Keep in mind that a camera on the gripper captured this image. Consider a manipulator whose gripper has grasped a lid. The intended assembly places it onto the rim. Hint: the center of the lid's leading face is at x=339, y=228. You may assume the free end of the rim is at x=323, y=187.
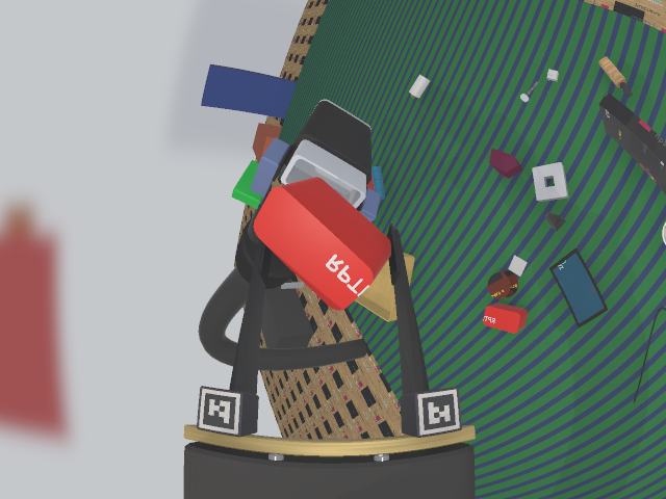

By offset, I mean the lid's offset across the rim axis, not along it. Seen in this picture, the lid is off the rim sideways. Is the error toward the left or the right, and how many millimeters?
Toward the right, 14 mm

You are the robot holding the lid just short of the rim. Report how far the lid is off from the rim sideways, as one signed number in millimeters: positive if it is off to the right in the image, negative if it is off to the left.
+14 mm

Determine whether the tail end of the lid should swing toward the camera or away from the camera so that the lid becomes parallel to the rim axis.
Away

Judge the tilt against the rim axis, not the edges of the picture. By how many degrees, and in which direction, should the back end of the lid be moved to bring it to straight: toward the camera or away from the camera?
18°, away from the camera

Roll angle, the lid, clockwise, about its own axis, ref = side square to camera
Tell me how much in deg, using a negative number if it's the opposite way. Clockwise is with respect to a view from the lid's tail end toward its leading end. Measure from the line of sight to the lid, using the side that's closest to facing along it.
-15

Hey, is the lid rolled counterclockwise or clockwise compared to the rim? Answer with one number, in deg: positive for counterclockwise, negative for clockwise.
1

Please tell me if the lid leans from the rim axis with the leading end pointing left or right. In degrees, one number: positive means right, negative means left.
23

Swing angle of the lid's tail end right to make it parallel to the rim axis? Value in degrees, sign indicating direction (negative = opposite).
23
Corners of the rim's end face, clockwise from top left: x=295, y=152, x=368, y=194, x=347, y=218, x=278, y=181
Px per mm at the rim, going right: 1.6
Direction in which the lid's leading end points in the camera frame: [0.44, -0.34, 0.83]
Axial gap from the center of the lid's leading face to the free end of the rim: 37 mm
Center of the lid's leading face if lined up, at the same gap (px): x=313, y=225
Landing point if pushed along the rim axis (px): x=345, y=189
